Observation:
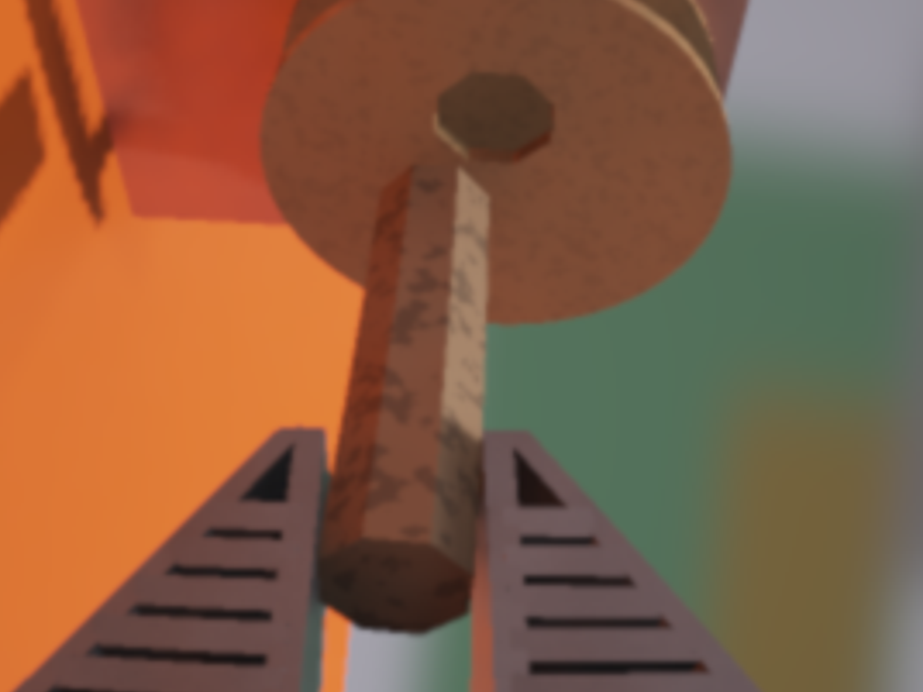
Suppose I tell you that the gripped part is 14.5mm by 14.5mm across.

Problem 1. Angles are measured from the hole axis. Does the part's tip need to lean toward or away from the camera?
It needs to lean toward the camera.
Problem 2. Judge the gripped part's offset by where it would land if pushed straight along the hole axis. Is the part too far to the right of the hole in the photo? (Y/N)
N
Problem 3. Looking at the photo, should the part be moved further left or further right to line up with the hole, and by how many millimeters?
Further right, 7 mm
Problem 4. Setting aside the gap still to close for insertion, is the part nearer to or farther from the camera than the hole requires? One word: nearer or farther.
farther
